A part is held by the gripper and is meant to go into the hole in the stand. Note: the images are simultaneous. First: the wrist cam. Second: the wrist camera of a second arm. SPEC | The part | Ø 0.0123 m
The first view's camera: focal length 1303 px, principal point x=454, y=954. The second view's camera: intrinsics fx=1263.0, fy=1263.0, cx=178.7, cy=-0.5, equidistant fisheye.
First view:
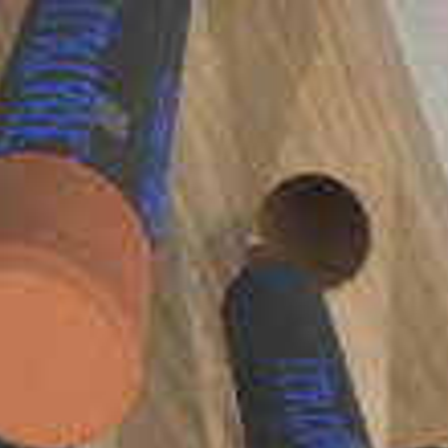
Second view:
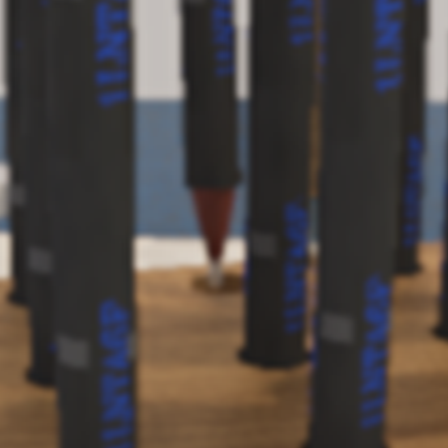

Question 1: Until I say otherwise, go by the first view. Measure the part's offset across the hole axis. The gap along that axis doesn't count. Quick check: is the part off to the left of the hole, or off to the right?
It's off to the left.
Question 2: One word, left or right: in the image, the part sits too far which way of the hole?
left
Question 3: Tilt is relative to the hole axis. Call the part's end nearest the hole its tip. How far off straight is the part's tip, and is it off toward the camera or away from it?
4°, away from the camera
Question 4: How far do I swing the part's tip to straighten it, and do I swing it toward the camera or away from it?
4°, toward the camera
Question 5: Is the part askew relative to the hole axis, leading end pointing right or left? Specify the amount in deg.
Left, 7°
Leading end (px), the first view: x=254, y=239
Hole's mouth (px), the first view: x=313, y=235
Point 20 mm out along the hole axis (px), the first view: x=314, y=314
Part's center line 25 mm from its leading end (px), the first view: x=278, y=329
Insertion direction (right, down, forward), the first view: [-0.07, -0.80, 0.60]
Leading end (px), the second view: x=216, y=286
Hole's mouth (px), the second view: x=222, y=282
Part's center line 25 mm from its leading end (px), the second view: x=212, y=169
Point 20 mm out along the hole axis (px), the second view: x=223, y=194
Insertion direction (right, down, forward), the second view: [0.00, 0.99, 0.14]
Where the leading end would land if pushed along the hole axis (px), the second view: x=216, y=294
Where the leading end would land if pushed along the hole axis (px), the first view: x=254, y=233
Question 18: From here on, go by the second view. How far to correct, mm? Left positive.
-1 mm
